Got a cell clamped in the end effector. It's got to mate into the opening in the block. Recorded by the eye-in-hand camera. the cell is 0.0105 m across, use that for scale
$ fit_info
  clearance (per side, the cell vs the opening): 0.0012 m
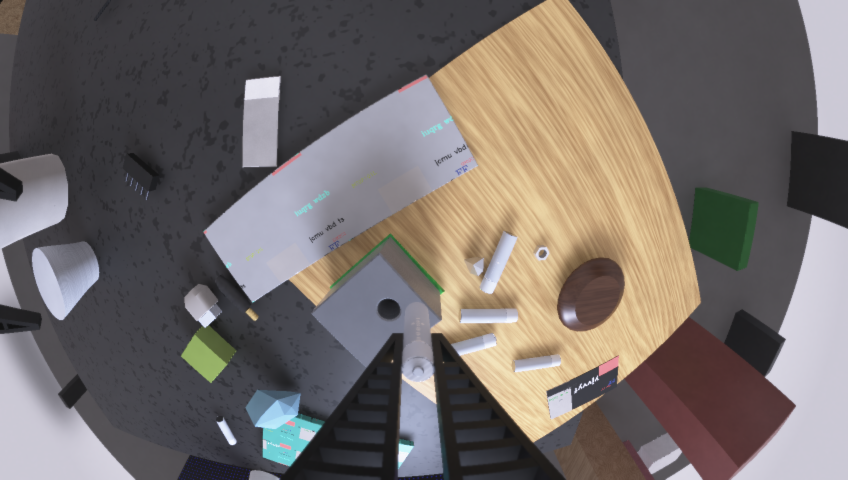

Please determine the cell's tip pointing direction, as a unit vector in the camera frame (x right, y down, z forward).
[-0.04, -0.20, 0.98]
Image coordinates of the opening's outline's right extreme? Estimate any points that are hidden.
(399, 312)
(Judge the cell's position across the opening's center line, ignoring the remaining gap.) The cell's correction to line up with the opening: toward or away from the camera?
Away
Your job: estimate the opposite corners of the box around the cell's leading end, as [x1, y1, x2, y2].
[405, 302, 428, 322]
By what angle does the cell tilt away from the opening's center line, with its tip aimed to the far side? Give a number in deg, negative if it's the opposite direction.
1
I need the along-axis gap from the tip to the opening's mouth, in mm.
28.4 mm
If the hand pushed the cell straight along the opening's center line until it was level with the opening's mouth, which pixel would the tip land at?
(419, 289)
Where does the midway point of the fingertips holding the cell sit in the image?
(417, 340)
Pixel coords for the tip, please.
(416, 312)
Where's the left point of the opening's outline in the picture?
(377, 307)
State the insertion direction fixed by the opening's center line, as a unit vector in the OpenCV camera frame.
[0.01, -0.21, 0.98]
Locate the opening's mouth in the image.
(388, 309)
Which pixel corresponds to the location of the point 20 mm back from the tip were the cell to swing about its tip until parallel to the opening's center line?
(414, 334)
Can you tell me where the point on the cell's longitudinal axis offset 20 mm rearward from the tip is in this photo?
(417, 334)
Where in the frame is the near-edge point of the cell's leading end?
(419, 302)
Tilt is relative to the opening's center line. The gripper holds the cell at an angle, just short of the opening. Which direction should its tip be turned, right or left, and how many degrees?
Right, 3 degrees
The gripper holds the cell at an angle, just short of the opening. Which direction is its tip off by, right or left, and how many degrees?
Left, 3 degrees
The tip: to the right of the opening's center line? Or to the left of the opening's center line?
right
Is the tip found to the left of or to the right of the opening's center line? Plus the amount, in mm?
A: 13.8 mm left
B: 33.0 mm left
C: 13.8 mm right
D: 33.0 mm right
C
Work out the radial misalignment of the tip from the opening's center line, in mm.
20.8 mm
